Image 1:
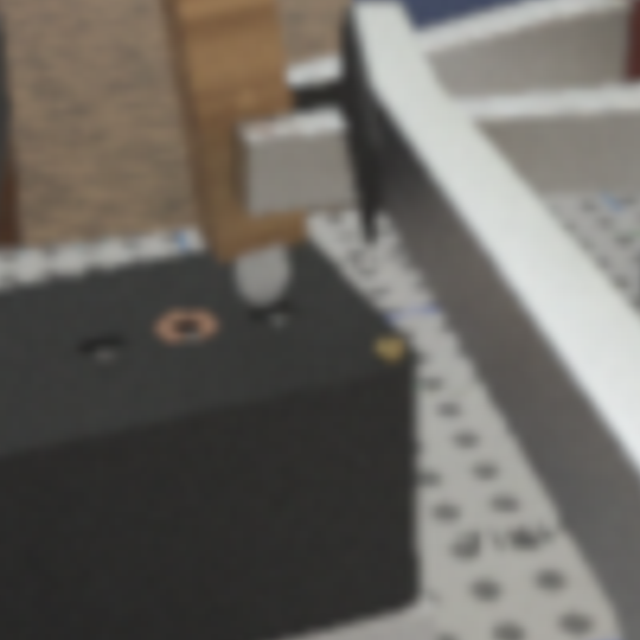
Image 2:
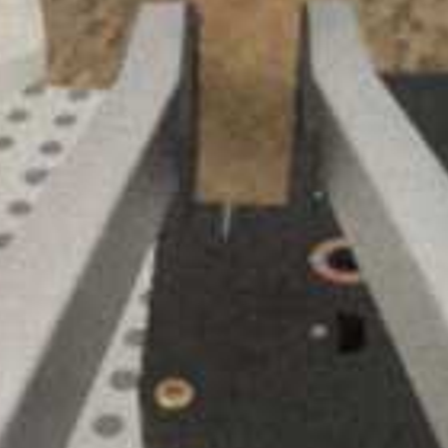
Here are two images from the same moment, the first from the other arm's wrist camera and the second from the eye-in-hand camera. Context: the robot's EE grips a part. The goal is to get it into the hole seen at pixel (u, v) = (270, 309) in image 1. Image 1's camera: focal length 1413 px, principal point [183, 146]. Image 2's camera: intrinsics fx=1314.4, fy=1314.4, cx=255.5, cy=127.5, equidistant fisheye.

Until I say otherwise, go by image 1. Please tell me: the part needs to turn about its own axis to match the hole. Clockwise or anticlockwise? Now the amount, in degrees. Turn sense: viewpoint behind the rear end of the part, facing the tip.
Clockwise, 1.5 deg
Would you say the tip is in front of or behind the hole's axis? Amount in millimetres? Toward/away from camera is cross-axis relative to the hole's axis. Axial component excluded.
In front, 19 mm
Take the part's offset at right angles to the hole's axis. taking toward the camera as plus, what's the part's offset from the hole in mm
+19 mm
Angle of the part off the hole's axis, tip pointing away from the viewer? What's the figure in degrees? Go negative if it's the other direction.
-1.6
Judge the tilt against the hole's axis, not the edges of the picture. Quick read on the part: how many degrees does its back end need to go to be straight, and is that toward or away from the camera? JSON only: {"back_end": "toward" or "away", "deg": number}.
{"back_end": "toward", "deg": 1.6}
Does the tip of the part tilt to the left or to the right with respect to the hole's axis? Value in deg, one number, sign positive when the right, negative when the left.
5.2
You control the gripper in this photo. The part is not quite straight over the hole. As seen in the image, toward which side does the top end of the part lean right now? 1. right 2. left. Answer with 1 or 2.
2
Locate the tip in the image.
[264, 301]
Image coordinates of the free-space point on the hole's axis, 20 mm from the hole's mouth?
[265, 217]
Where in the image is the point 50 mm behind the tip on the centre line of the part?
[223, 40]
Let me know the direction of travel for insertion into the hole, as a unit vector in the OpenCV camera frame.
[0.07, 0.93, 0.35]
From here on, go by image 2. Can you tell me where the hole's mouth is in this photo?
[351, 332]
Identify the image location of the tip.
[236, 244]
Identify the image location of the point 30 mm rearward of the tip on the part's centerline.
[247, 63]
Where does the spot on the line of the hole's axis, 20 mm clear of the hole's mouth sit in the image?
[357, 227]
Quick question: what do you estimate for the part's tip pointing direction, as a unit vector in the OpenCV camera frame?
[-0.06, 0.87, 0.48]
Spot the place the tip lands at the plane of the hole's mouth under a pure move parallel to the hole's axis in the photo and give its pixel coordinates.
[237, 302]
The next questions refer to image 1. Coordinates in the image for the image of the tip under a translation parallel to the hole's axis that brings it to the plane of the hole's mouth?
[267, 355]
